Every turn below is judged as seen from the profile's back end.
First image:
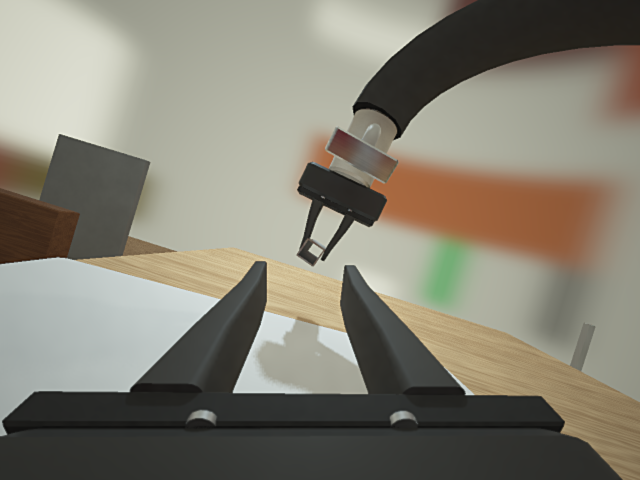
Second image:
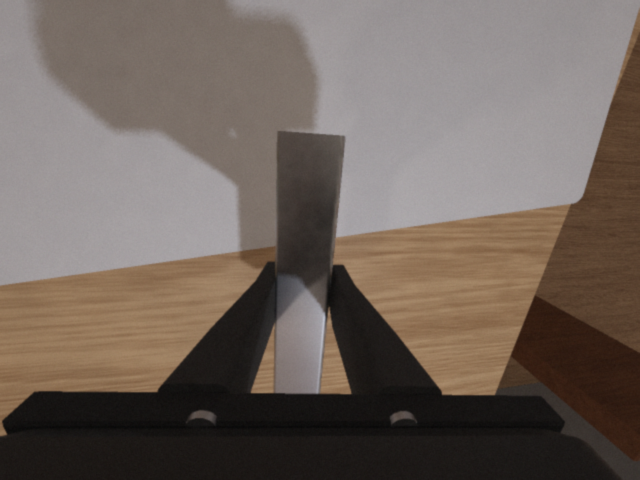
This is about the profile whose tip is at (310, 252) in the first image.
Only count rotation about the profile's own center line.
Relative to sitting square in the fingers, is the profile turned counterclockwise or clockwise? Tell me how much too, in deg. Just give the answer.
9 deg counterclockwise
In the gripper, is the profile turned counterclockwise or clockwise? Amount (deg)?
9 deg counterclockwise
